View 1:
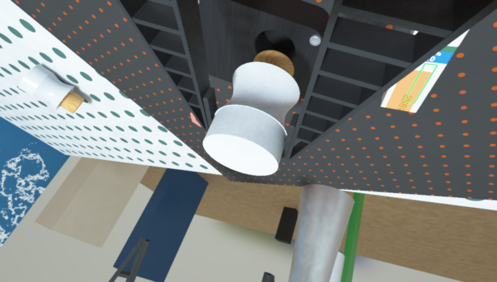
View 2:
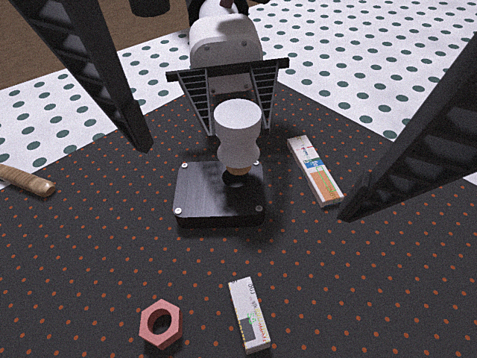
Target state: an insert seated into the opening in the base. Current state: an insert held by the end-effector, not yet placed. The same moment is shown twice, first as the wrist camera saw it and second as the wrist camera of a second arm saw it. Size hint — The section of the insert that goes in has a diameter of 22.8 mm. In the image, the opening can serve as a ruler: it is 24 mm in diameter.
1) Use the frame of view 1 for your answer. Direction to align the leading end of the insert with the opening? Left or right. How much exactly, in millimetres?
3 mm left
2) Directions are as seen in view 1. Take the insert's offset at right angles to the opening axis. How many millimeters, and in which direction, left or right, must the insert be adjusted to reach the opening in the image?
3 mm, left
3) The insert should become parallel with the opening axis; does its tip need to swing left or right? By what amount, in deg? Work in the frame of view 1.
2° right
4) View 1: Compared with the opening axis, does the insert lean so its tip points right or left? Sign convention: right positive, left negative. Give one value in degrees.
-2
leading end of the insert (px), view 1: [273, 66]
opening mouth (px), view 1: [274, 49]
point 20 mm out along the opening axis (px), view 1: [263, 73]
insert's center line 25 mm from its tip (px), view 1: [260, 101]
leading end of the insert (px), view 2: [238, 166]
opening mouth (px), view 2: [235, 176]
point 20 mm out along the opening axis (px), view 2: [234, 161]
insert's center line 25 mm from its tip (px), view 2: [238, 145]
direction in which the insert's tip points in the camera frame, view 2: [0.01, 0.64, 0.76]
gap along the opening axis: 13 mm
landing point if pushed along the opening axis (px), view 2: [239, 175]
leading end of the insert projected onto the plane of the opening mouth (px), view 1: [280, 50]
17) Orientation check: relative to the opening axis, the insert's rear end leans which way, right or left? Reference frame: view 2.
right
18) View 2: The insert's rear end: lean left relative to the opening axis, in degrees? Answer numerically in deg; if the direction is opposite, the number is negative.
-2
